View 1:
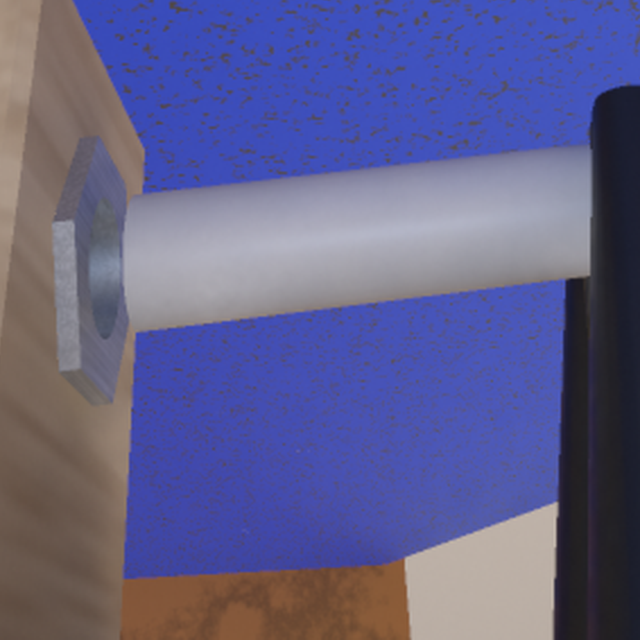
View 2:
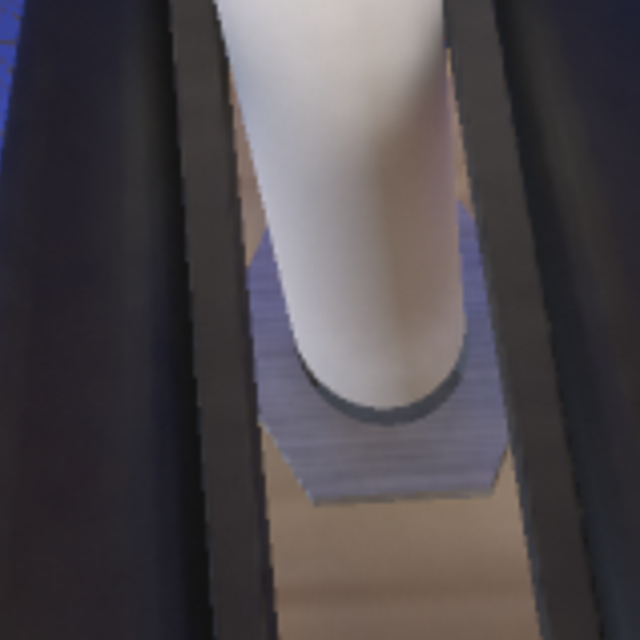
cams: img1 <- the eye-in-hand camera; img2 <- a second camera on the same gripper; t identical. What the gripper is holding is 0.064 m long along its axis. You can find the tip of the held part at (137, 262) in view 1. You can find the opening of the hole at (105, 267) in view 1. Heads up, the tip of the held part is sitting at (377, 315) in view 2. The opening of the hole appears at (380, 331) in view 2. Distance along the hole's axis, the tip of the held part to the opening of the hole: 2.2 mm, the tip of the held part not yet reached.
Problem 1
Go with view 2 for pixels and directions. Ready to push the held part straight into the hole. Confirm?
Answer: Yes. It's lined up and straight, so slide it straight in.
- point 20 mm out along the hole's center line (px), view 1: (388, 233)
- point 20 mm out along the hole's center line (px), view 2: (357, 180)
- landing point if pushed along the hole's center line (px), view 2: (379, 330)
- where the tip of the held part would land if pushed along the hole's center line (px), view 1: (105, 265)
